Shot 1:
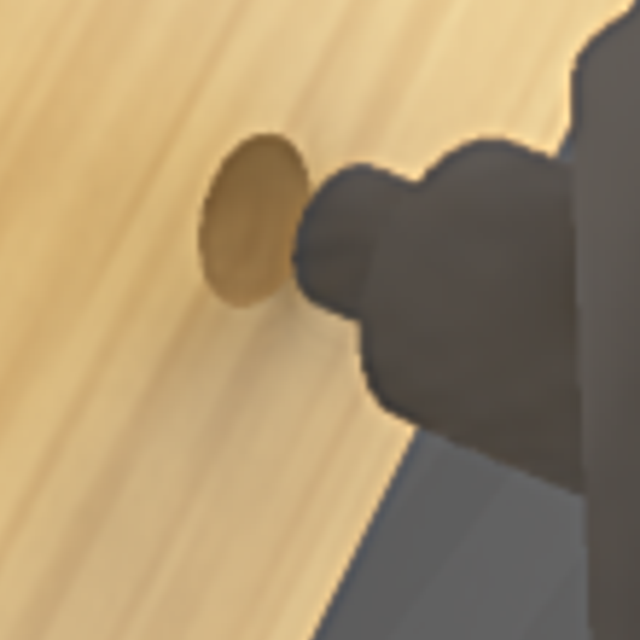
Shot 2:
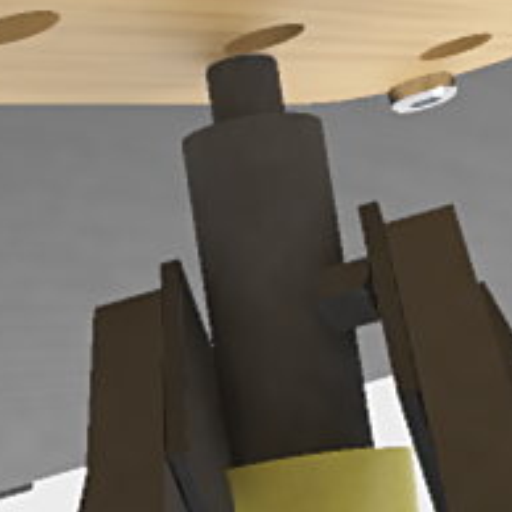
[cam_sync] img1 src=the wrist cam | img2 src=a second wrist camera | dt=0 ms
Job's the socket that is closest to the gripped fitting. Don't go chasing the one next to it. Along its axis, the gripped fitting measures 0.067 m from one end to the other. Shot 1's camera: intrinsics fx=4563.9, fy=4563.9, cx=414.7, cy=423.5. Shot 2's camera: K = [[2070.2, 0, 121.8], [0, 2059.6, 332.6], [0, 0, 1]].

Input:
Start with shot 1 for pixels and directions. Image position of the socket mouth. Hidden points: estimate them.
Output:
x=255, y=220

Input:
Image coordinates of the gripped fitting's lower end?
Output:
x=340, y=233

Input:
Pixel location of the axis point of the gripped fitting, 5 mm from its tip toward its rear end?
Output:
x=456, y=280

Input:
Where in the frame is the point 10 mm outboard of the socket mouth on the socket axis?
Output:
x=502, y=278

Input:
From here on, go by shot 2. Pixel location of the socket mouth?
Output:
x=263, y=39

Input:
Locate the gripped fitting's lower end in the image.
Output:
x=240, y=64

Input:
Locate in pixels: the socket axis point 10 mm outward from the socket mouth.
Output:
x=303, y=178

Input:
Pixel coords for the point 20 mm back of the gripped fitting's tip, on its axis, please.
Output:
x=284, y=343

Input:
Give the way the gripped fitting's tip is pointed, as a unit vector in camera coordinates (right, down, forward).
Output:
[-0.14, -0.98, 0.16]

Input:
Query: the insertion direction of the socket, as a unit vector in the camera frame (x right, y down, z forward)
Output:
[-0.26, -0.96, 0.12]

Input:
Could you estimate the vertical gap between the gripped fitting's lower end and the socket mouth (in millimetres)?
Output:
0.4

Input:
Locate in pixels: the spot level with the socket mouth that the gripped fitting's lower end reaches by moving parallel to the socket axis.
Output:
x=239, y=58

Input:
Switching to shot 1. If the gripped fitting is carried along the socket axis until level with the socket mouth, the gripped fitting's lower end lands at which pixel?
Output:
x=329, y=231

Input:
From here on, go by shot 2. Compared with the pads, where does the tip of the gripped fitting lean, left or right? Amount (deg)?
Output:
6° right

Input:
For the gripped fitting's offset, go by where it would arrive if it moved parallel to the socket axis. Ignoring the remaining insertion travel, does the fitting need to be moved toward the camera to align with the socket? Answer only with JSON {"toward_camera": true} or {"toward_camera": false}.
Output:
{"toward_camera": true}

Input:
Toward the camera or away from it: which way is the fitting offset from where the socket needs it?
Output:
Away

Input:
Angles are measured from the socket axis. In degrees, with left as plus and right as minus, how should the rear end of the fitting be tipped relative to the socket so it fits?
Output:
-6°

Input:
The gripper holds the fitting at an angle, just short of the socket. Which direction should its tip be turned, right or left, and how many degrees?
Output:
Left, 6 degrees

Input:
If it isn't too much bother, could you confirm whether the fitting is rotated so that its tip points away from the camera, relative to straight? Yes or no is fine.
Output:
Yes
